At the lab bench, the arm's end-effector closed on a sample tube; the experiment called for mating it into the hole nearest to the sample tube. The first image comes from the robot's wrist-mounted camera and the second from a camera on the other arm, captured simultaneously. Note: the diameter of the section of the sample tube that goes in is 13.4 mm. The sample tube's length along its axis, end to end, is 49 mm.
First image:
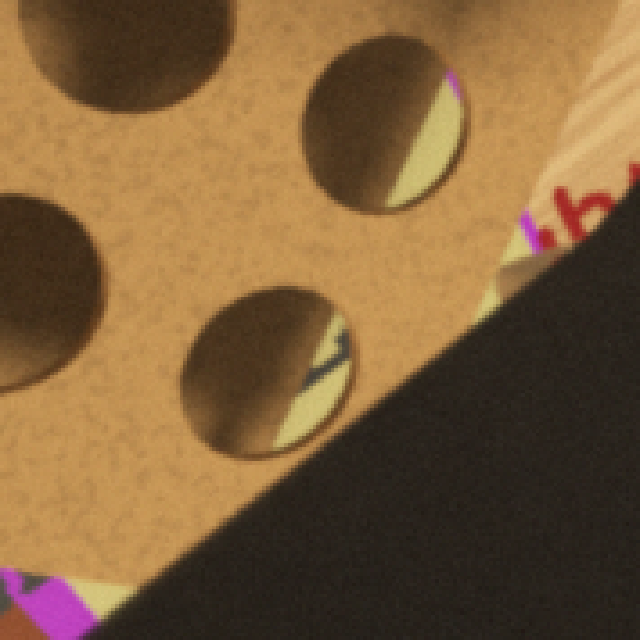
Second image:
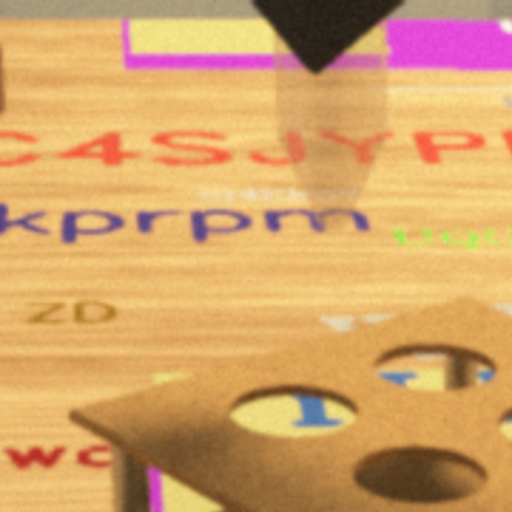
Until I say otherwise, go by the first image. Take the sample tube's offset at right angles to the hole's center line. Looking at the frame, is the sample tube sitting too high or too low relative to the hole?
Too low
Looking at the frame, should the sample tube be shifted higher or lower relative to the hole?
Higher
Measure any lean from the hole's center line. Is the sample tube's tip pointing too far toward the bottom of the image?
Yes
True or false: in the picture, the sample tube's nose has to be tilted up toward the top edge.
True
